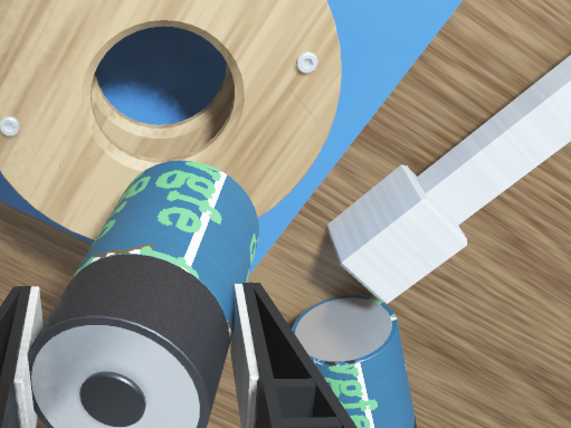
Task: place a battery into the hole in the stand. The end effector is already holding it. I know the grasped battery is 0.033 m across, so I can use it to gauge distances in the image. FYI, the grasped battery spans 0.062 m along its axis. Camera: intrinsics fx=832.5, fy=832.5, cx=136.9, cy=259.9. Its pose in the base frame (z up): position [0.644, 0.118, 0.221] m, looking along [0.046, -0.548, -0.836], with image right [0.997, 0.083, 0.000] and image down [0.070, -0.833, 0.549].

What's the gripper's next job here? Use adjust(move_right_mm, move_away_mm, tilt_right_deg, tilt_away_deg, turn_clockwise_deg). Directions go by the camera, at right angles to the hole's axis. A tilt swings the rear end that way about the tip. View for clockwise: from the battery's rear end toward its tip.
adjust(-3.3, -23.9, 15, 3, 0)
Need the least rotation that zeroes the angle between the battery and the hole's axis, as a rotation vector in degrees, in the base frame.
[0, 15, 0]
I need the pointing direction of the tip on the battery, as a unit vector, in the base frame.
[0.26, 0.00, -0.97]
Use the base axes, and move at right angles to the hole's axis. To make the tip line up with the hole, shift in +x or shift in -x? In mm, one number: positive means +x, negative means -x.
-8
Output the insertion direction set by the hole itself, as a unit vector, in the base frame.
[0.00, 0.00, -1.00]
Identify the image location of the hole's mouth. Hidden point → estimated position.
(162, 101)
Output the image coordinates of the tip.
(187, 225)
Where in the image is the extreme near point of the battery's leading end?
(183, 159)
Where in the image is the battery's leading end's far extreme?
(191, 285)
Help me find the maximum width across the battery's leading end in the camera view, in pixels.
143
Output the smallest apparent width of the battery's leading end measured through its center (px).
122
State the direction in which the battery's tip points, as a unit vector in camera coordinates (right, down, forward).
[0.26, -0.51, 0.82]
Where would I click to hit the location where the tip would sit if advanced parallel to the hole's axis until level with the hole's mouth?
(184, 190)
